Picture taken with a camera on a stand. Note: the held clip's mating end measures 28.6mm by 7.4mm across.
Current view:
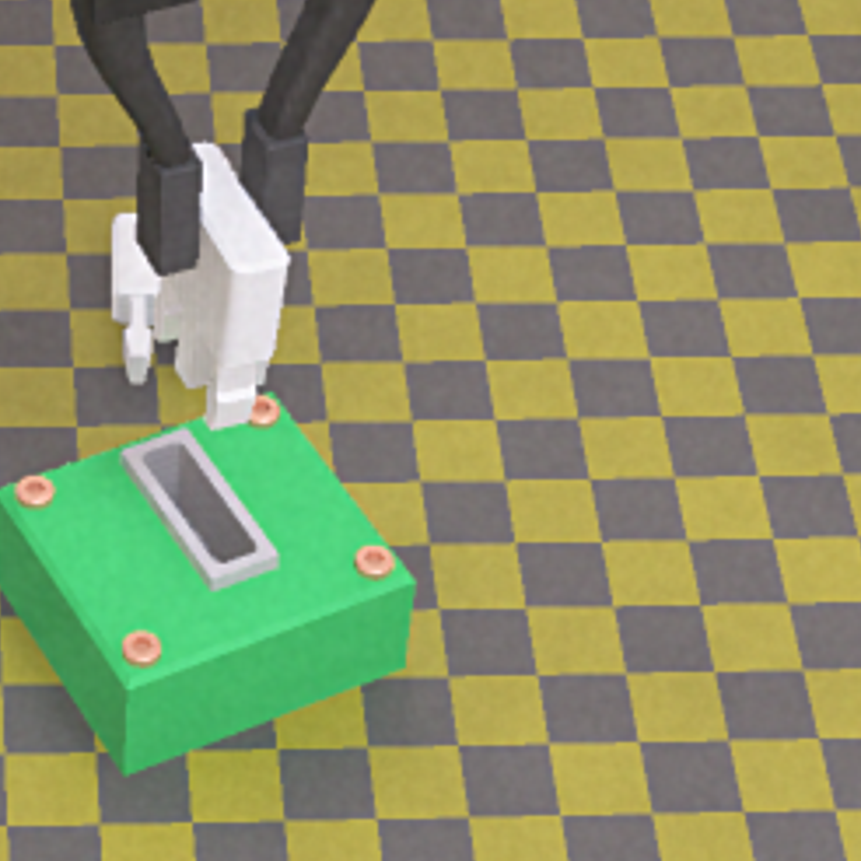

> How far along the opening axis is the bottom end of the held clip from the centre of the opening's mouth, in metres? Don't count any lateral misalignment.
0.030 m
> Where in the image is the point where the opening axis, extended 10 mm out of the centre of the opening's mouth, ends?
(201, 463)
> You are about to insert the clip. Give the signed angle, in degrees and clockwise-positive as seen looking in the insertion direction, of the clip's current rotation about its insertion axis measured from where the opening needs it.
+4.9°
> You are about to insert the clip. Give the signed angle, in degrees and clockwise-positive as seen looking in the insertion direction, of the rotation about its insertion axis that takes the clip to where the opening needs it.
-4.9°
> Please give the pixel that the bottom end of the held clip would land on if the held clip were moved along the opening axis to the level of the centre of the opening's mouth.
(193, 494)
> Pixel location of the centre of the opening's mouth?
(198, 502)
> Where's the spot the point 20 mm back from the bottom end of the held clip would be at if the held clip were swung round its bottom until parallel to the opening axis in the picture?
(205, 292)
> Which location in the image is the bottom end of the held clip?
(200, 376)
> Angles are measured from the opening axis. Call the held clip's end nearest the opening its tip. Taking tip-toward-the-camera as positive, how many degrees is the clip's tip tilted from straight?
2.0 degrees
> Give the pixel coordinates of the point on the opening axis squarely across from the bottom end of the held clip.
(206, 384)
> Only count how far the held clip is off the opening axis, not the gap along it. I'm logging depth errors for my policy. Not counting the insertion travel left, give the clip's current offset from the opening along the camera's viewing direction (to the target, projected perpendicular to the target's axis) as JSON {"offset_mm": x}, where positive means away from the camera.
{"offset_mm": 2}
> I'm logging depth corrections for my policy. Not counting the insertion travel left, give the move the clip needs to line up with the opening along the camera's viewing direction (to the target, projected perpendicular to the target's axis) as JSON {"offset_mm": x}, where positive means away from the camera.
{"offset_mm": -2}
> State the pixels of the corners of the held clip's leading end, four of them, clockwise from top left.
(151, 332), (190, 323), (250, 421), (210, 430)
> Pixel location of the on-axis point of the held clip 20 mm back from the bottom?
(212, 290)
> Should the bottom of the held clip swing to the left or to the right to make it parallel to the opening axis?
right
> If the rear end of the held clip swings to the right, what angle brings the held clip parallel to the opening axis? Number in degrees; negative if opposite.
-3.5
